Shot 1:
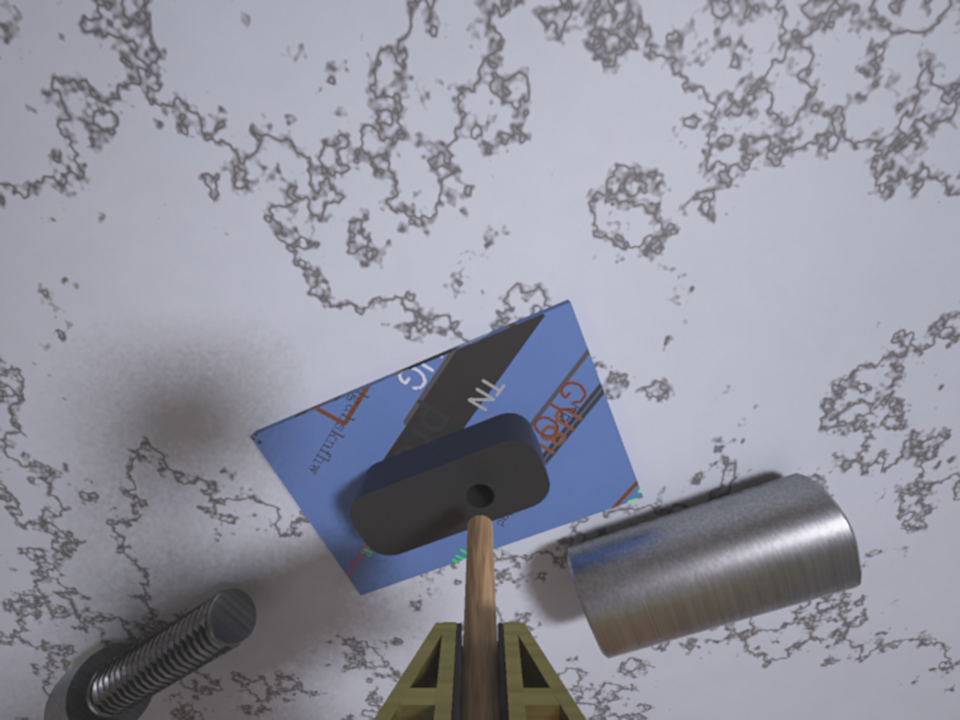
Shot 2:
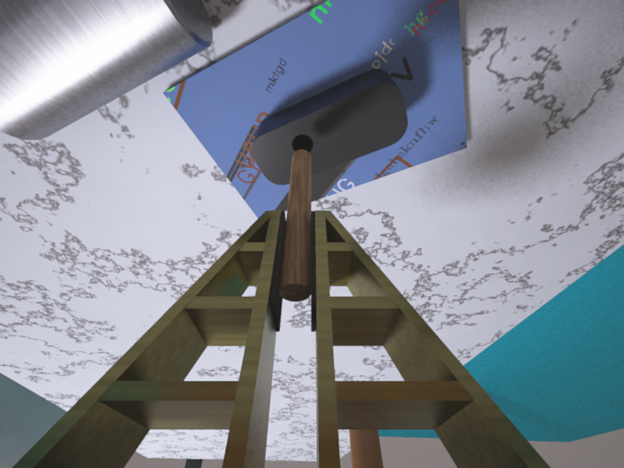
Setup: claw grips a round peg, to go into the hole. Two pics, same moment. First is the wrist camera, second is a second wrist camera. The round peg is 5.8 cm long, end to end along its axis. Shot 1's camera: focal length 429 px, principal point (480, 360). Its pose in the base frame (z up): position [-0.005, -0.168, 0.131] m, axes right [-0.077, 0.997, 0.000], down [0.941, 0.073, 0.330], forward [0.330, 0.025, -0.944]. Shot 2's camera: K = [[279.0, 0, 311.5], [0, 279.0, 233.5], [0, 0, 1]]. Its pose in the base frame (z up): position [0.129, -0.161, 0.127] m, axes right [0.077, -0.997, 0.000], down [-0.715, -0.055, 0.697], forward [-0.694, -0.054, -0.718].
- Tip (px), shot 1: (480, 525)
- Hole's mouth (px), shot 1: (480, 496)
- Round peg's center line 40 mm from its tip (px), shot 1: (480, 672)
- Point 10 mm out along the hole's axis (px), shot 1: (480, 518)
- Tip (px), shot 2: (301, 158)
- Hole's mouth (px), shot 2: (302, 144)
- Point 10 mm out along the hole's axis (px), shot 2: (302, 157)
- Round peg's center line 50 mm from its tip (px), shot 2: (296, 263)
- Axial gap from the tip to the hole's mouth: 12.0 mm
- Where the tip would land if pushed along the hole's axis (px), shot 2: (302, 143)
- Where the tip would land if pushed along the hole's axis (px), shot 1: (480, 498)
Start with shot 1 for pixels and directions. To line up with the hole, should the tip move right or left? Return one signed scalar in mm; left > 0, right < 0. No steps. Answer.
0.0
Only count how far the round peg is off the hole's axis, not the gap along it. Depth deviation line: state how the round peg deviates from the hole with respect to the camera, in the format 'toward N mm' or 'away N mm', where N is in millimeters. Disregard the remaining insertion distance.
away 0.7 mm
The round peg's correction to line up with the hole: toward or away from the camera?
Toward
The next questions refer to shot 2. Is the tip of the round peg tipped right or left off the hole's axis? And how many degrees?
0.0°
